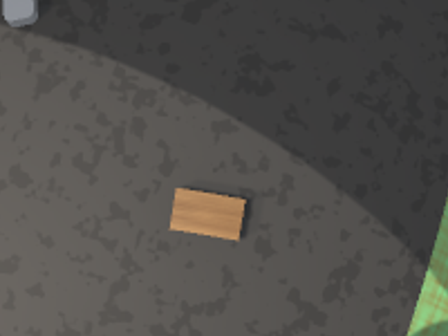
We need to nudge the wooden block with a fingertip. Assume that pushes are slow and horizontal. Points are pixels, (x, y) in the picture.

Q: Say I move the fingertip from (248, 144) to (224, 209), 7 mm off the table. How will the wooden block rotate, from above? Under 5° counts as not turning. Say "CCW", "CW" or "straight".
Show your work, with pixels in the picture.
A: In the picture, it goes mostly down.
The center of mass is at (206, 214).
The push's line passes right of the center of mass.
Pushing down, right of the center of mass, turns it clockwise.
Answer: CW
